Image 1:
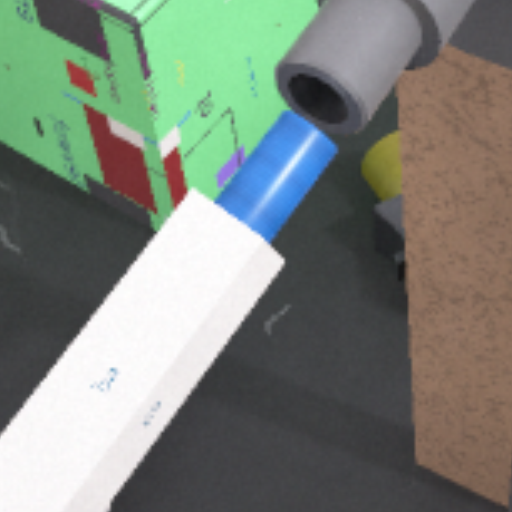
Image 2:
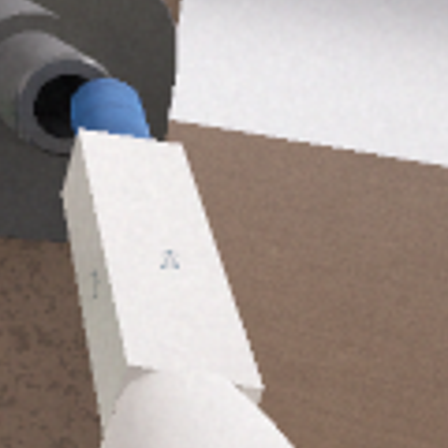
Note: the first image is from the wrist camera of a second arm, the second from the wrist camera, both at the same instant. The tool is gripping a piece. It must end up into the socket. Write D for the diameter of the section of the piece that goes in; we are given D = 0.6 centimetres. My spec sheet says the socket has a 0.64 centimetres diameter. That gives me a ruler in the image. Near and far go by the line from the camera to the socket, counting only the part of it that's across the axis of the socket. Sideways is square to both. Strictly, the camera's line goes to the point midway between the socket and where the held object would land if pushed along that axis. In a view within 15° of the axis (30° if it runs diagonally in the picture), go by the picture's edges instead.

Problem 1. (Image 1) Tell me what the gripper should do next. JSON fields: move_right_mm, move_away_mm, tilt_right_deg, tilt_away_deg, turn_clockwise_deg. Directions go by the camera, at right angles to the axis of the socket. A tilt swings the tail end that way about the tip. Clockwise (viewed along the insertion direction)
{"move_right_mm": -1.1, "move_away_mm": 2.0, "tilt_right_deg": 2, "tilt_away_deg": -21, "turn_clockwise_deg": 0}
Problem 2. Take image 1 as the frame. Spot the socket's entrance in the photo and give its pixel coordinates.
(318, 99)
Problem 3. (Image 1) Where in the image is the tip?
(310, 129)
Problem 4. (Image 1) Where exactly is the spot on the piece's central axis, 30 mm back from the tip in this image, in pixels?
(85, 429)
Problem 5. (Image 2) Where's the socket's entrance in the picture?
(67, 106)
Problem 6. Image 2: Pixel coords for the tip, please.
(104, 105)
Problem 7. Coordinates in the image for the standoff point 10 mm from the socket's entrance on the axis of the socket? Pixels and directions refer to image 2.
(107, 136)
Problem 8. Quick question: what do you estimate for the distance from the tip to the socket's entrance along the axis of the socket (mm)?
4.1 mm
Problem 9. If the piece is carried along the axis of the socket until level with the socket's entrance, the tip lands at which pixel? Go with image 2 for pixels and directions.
(88, 94)
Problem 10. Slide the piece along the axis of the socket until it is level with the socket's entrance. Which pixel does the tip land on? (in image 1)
(334, 97)
